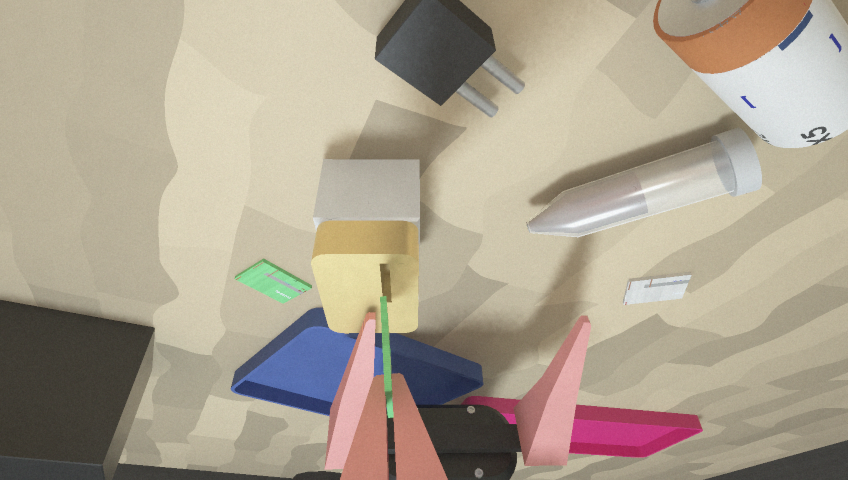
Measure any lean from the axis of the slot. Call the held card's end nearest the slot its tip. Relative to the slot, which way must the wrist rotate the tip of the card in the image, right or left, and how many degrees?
Right, 5 degrees
